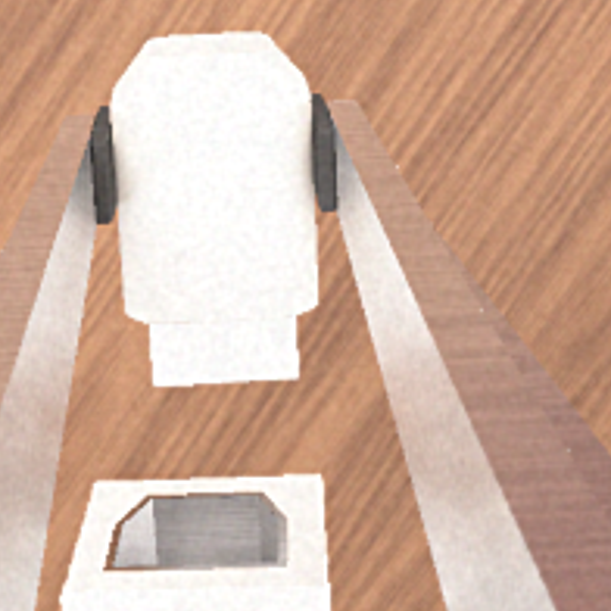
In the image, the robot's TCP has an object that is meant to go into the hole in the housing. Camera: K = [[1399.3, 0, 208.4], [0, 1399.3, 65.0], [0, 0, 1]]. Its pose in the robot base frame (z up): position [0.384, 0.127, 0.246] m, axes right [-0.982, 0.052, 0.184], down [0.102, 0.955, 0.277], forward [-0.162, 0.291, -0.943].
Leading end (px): (224, 358)
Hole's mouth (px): (200, 529)
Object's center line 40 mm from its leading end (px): (208, 60)
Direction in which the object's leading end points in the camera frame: [0.05, 0.97, 0.23]
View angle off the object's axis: 65°
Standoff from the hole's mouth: 12.1 mm
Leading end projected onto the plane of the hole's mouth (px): (230, 444)

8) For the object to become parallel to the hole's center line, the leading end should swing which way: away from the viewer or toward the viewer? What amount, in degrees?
Toward, 2°

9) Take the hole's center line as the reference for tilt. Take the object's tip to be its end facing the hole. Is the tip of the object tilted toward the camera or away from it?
away

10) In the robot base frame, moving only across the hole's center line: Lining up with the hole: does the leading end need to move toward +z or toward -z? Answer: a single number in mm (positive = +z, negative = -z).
20.2

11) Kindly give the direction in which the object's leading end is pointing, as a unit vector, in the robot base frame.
[0.01, 1.00, 0.07]

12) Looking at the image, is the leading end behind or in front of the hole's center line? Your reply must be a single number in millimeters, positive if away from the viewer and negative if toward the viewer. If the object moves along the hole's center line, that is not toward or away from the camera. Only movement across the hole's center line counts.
21.2

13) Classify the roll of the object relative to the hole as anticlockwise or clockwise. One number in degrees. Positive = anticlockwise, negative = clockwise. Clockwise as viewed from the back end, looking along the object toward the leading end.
4

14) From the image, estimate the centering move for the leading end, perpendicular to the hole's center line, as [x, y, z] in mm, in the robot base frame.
[7.7, -2.1, 20.2]

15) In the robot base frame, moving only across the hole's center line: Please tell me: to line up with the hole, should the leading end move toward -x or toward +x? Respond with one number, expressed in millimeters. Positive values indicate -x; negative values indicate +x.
-7.7
